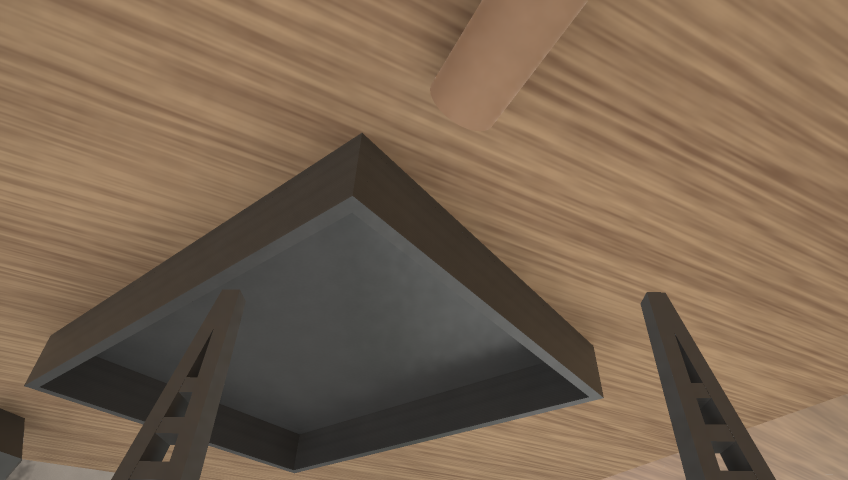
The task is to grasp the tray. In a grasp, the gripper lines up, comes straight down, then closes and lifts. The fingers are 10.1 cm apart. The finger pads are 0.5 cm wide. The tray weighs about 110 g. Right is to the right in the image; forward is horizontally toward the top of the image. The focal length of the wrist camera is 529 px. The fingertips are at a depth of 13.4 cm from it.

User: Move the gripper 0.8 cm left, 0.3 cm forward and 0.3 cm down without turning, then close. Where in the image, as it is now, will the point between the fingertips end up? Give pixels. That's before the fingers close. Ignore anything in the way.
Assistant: (411, 279)

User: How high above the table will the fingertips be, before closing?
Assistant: 2.8 cm

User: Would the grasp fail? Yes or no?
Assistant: Yes

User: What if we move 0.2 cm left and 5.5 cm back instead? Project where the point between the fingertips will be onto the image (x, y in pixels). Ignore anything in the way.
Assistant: (429, 387)
